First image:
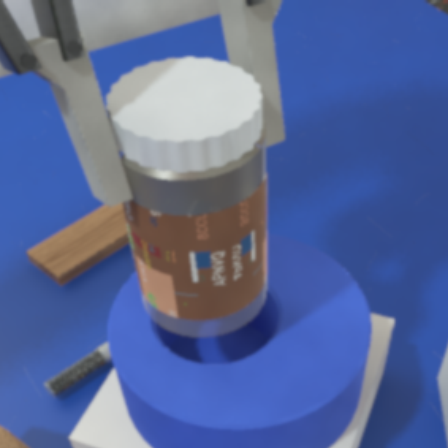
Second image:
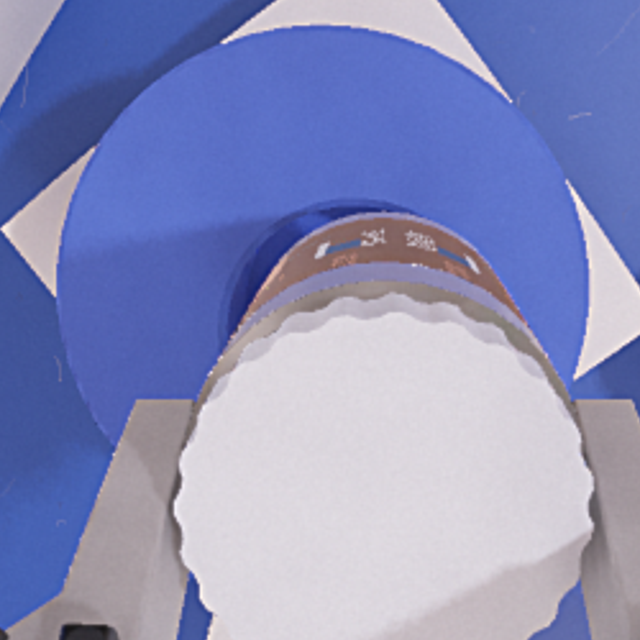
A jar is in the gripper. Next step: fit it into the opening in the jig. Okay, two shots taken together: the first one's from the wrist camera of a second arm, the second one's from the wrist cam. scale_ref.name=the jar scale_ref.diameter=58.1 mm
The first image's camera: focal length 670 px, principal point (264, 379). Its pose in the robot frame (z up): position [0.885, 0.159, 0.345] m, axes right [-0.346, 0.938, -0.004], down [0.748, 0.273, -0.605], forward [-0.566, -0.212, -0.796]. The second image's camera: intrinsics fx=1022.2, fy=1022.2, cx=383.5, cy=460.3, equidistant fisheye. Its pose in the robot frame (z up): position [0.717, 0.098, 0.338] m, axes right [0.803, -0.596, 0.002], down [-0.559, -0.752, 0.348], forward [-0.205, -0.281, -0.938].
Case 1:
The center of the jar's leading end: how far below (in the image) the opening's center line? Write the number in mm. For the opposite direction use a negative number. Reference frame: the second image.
-3.6
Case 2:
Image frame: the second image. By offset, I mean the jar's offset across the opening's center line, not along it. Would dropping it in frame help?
Yes
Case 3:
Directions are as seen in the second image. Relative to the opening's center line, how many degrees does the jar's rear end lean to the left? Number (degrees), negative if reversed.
0
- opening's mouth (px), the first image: (216, 313)
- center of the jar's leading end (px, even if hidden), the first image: (204, 293)
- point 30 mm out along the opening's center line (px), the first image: (212, 269)
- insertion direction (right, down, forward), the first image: [0.00, 0.60, 0.80]
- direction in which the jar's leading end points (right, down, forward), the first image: [0.00, 0.60, 0.80]
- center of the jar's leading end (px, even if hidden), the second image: (383, 341)
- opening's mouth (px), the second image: (354, 335)
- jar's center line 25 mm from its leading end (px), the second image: (383, 370)
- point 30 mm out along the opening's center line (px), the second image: (350, 367)
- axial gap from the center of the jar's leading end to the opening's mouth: 21.0 mm
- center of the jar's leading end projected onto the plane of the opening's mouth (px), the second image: (383, 320)
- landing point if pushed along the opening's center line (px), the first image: (208, 323)
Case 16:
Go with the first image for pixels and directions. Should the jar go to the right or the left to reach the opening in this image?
The right
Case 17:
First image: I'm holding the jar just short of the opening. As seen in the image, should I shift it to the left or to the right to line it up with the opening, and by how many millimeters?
To the right, 4.7 mm
